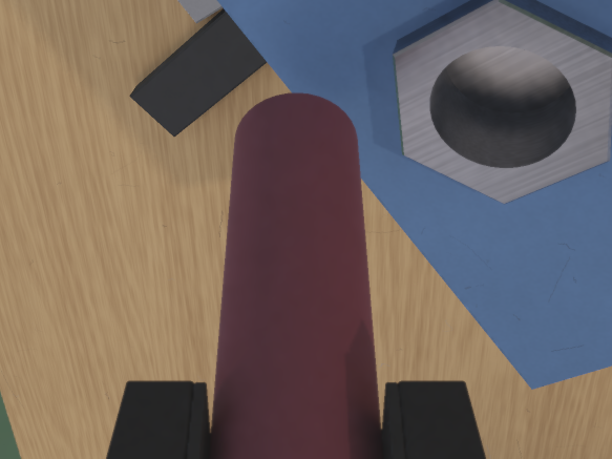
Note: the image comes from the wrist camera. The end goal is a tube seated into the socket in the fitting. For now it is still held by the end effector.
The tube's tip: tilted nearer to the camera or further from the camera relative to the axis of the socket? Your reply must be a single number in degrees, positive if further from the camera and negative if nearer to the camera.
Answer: 3

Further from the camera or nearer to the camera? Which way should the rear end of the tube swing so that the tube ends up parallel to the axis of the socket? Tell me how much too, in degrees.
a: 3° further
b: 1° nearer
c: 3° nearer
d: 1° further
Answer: a

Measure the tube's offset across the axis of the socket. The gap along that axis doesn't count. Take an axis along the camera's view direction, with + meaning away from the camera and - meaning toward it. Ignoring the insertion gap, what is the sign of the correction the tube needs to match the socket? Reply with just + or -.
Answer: -

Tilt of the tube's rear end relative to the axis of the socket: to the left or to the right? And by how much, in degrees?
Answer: 14° right

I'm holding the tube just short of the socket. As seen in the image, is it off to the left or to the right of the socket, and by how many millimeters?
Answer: To the left, 26.1 mm

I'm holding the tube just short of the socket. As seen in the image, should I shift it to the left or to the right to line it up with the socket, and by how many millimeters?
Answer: To the right, 26.1 mm
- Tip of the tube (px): (296,144)
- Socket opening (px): (501,109)
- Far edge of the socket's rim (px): (480,164)
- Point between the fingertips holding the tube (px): (296,436)
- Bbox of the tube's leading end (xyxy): [234, 92, 357, 193]
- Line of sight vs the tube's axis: 36°
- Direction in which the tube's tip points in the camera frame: [0.00, -0.62, 0.79]
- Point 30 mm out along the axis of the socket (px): (478,246)

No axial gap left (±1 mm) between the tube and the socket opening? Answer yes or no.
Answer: No
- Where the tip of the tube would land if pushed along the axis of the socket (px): (317,96)
